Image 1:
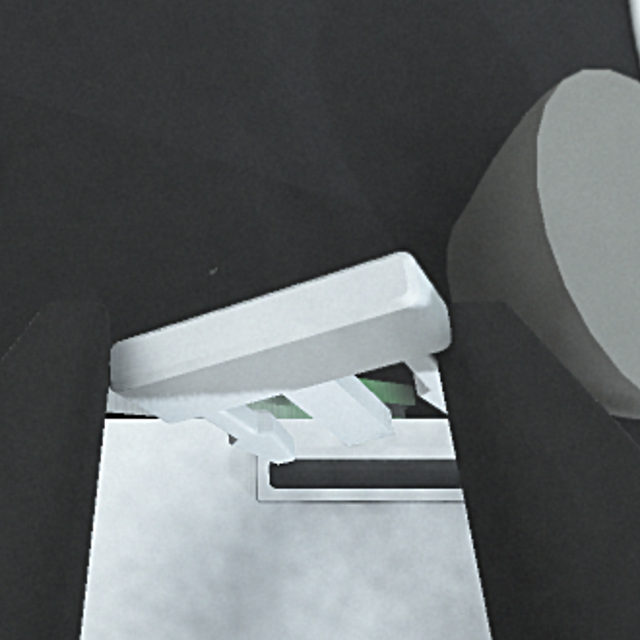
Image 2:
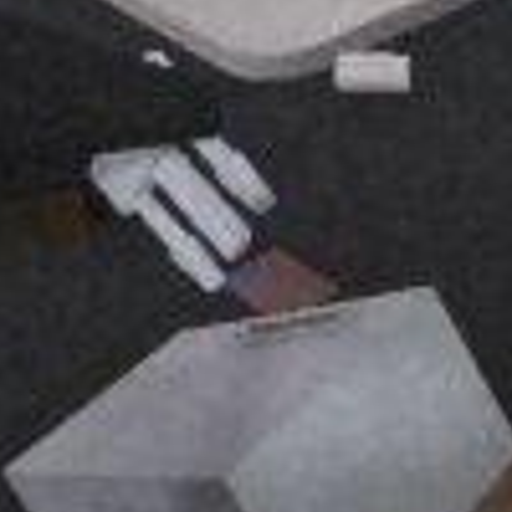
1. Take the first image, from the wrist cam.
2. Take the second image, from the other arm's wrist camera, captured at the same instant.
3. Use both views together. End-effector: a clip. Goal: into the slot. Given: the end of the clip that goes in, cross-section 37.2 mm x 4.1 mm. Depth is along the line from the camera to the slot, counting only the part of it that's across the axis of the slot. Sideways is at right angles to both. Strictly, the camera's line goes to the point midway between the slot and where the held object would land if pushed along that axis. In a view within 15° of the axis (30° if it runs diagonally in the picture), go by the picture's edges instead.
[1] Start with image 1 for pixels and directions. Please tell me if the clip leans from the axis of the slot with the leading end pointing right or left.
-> Right
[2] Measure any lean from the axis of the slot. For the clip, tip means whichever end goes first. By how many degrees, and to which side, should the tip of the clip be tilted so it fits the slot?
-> 25.1° to the left
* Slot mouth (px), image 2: (285, 325)
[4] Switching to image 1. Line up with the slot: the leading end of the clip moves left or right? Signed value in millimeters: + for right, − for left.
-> +5.0
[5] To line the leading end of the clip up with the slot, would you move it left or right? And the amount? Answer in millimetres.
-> Right, 5.0 mm
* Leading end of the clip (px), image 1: (370, 429)
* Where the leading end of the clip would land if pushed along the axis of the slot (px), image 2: (283, 319)
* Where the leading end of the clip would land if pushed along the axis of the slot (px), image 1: (355, 457)
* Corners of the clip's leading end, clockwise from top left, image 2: (264, 205), (277, 198), (221, 286), (209, 294)
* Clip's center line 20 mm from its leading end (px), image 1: (321, 386)
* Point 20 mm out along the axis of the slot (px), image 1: (399, 445)
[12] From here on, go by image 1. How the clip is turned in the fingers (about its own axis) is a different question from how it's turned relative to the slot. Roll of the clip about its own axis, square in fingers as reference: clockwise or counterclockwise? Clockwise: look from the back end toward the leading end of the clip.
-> Counterclockwise
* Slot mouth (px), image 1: (379, 473)
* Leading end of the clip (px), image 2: (241, 248)
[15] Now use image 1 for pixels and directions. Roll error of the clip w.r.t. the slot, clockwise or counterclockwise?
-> Counterclockwise
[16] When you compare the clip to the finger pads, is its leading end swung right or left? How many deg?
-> Right, 27.6 degrees
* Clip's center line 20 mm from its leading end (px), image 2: (183, 183)
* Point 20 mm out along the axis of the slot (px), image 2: (240, 246)
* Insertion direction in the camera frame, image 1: [0.00, 0.31, 0.95]
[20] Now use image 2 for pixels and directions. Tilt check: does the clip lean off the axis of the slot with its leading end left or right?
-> Right
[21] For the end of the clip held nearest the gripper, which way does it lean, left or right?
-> left
